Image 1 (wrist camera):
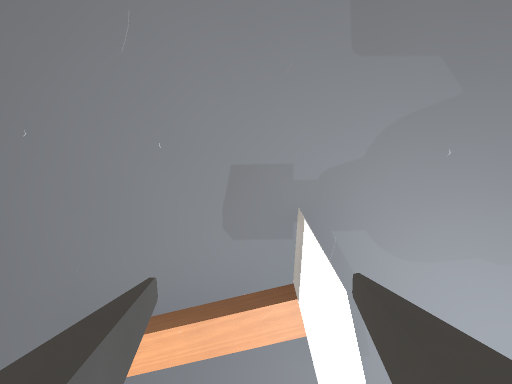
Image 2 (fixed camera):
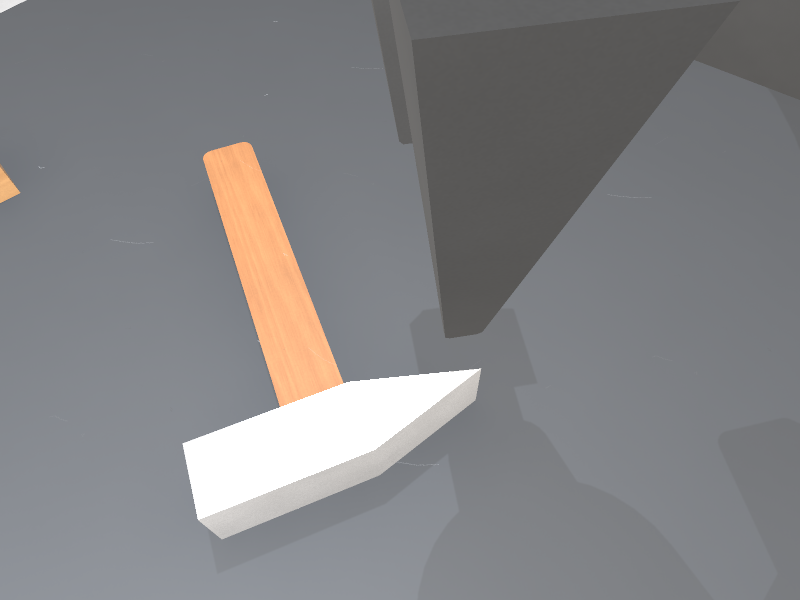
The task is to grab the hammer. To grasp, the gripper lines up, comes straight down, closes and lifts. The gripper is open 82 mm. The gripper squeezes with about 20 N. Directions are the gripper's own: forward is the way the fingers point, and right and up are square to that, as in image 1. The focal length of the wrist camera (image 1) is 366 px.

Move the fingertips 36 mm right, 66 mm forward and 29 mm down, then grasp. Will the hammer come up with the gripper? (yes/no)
yes
